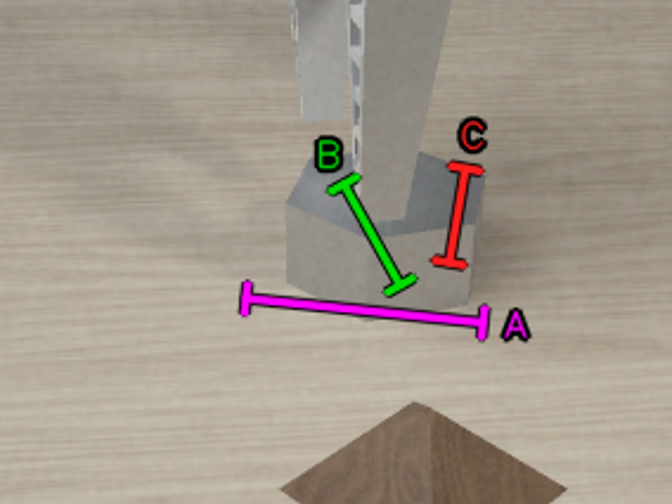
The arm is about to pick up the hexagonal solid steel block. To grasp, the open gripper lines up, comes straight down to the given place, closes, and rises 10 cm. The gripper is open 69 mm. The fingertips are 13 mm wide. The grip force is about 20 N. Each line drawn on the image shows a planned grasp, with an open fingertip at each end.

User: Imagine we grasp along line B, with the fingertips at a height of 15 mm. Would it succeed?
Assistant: Yes.
